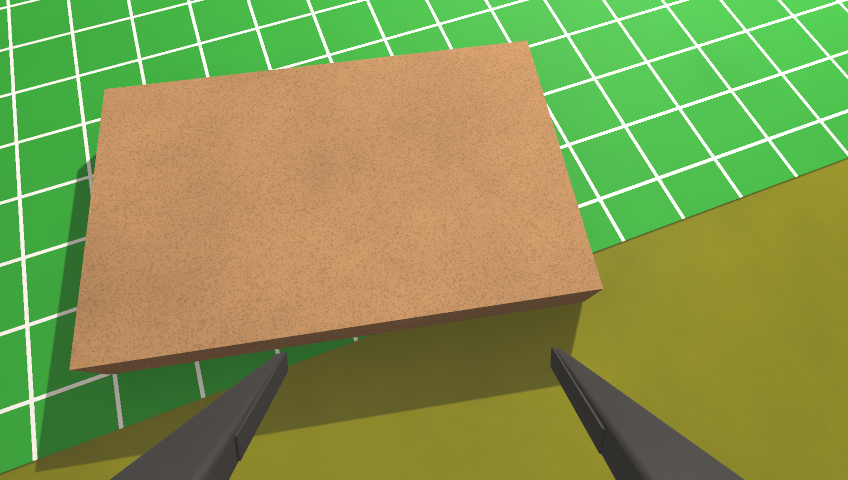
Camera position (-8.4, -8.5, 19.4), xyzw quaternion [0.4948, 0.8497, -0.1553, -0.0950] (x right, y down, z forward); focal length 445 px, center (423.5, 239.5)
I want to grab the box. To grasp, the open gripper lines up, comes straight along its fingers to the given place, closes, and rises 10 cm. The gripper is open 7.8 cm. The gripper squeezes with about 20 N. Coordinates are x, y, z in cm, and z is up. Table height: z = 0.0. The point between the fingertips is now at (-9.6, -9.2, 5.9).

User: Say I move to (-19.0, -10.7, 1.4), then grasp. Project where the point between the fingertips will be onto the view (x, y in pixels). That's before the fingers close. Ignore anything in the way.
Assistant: (493, 171)

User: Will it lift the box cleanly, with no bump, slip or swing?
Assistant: No
